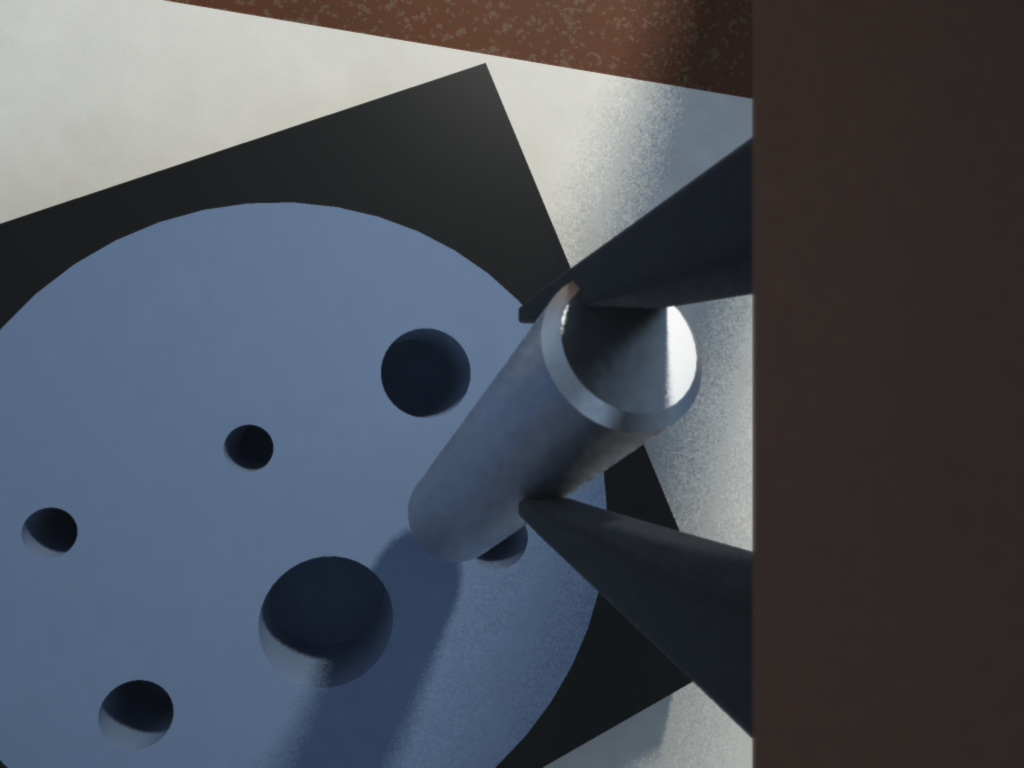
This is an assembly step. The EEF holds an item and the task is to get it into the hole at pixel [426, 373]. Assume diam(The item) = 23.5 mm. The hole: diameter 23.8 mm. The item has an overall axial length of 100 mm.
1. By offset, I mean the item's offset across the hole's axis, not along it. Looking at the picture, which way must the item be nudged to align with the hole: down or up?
Up

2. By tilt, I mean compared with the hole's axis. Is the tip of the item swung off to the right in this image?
No.

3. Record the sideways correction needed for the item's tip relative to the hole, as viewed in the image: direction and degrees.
Right, 5°

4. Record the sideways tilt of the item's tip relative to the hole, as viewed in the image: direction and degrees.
Left, 5°

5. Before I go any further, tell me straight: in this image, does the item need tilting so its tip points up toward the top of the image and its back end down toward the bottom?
Yes

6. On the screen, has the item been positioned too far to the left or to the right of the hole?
It has been positioned too far to the right.

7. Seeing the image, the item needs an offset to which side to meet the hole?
The left
